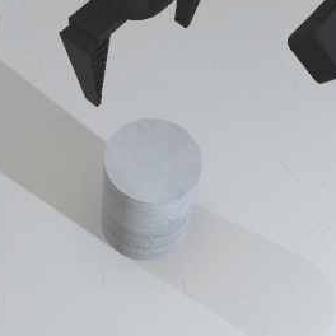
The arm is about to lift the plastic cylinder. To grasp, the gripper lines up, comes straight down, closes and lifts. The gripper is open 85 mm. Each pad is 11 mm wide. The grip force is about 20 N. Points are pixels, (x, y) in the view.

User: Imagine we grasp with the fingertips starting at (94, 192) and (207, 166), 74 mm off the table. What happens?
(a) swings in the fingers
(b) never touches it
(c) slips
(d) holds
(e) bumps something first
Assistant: d
